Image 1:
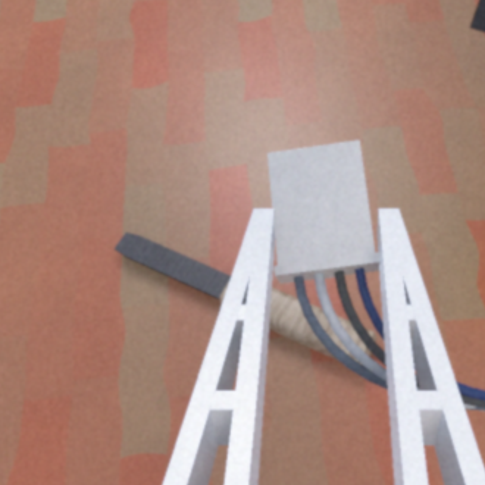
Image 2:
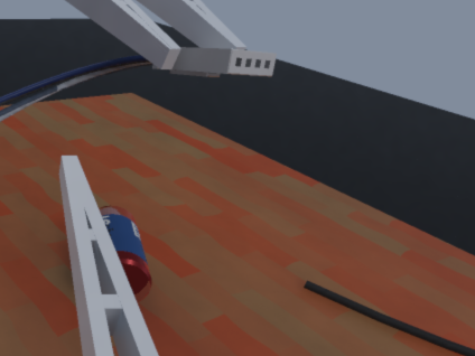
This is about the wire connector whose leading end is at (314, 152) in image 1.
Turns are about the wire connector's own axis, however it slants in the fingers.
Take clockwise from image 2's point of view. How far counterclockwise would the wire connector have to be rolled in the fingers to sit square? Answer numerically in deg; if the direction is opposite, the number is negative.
5.0
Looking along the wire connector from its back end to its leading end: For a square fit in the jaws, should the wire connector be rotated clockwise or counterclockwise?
clockwise
